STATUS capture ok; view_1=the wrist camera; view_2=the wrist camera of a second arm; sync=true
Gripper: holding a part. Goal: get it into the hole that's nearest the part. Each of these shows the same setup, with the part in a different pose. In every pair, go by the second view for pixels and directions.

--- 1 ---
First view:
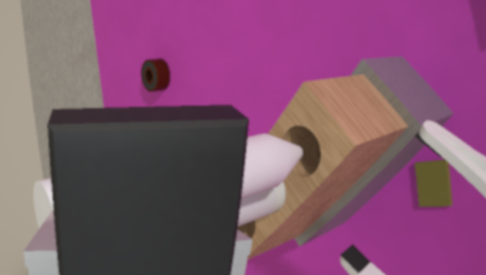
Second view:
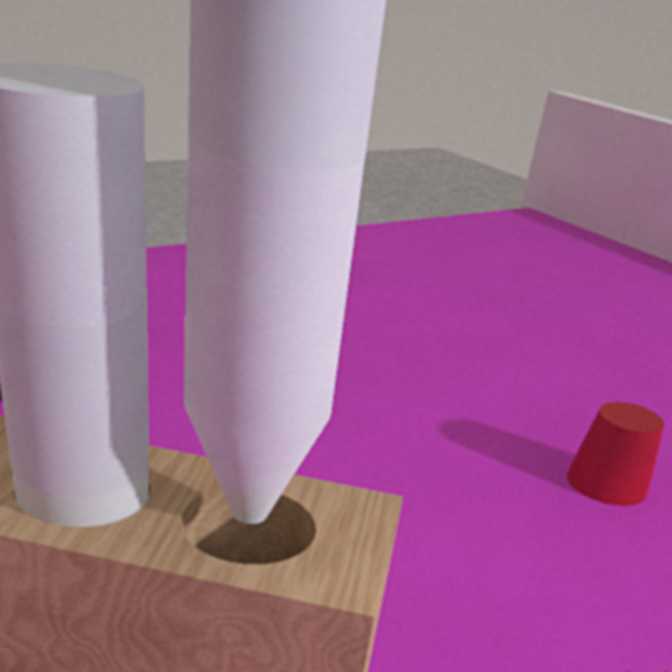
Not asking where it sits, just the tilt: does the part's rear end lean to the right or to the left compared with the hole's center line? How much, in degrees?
0.0°

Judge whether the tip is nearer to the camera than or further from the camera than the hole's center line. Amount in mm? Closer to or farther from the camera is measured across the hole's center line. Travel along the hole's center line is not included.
0 mm

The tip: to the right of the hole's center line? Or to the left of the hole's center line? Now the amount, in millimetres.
0 mm

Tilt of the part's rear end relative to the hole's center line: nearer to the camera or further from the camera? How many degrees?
0.0°
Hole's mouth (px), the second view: (249, 523)

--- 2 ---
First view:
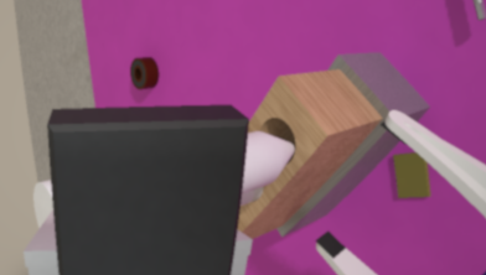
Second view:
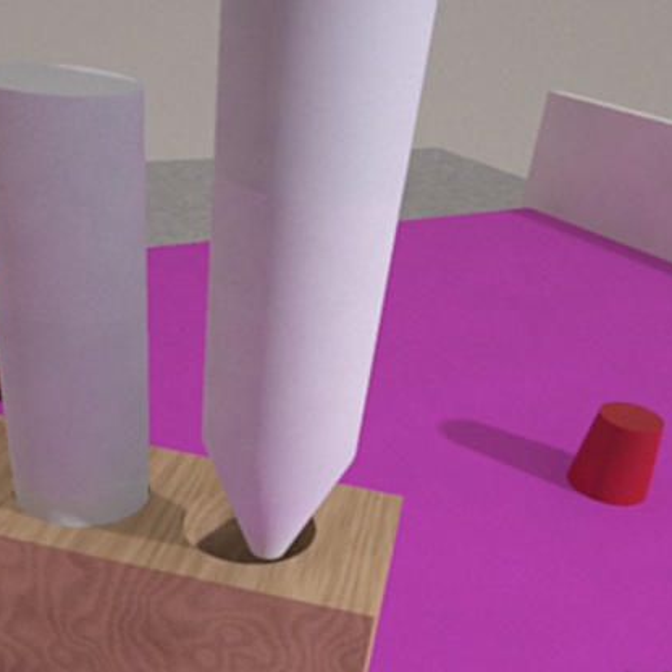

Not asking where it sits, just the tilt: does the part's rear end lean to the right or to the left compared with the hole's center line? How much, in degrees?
Right, 0.8°

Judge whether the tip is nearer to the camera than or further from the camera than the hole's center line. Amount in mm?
Nearer, 11 mm

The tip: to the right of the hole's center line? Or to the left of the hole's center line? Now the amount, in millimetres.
Right, 4 mm

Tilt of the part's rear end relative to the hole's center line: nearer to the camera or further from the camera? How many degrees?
Nearer, 2.2°
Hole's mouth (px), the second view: (249, 523)

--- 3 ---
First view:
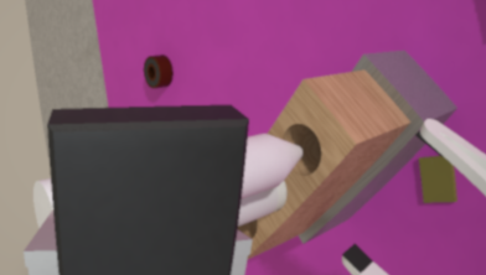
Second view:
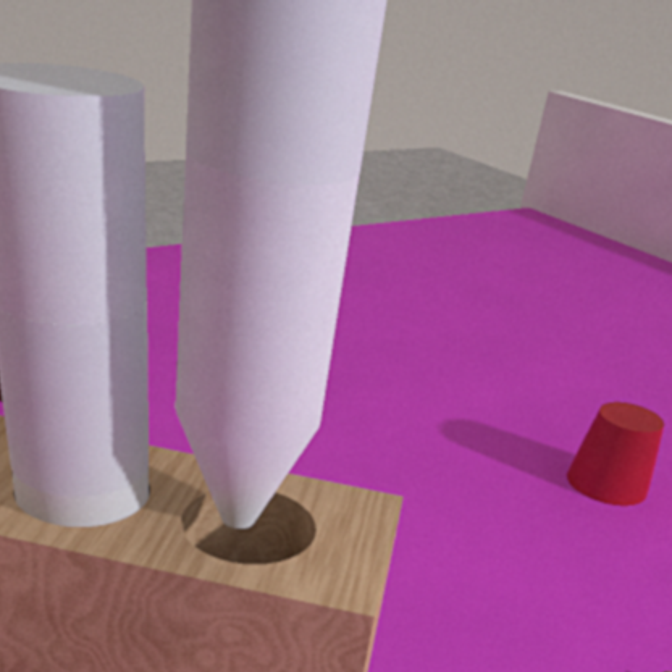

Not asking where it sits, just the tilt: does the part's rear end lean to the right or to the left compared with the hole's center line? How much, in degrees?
Right, 1.6°

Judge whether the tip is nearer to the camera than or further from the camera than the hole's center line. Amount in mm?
Further, 1 mm

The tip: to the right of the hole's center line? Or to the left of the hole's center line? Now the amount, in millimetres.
Left, 2 mm

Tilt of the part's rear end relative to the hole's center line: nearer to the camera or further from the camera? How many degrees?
Nearer, 0.1°
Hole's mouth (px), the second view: (249, 523)

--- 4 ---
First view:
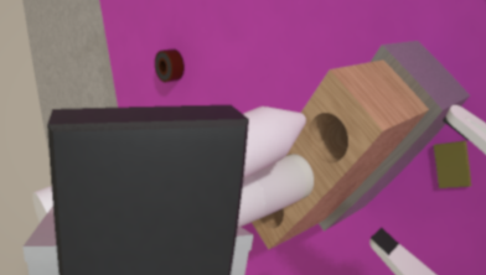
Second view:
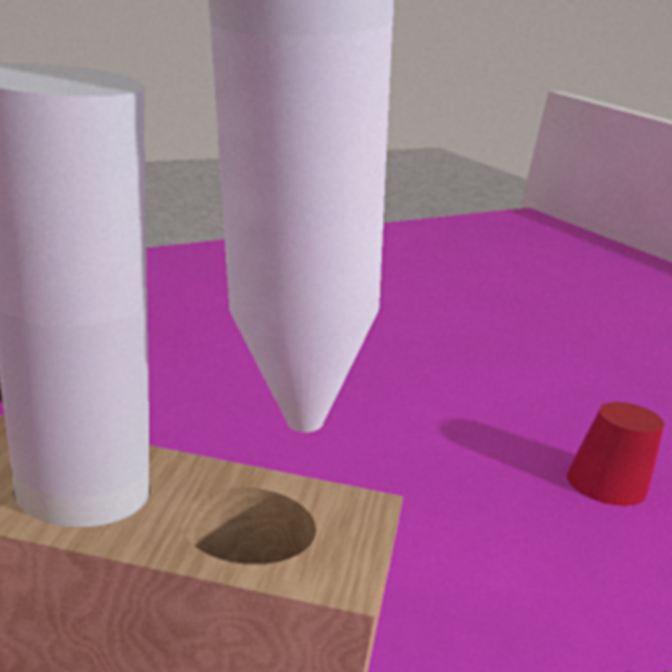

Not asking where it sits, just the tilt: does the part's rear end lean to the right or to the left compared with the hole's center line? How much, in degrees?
Left, 6.3°

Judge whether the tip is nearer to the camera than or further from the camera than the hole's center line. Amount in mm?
Further, 10 mm

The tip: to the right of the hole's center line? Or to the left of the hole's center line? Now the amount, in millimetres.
Right, 10 mm

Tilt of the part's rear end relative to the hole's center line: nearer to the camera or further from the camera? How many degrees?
Nearer, 2.3°
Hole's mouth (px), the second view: (249, 523)
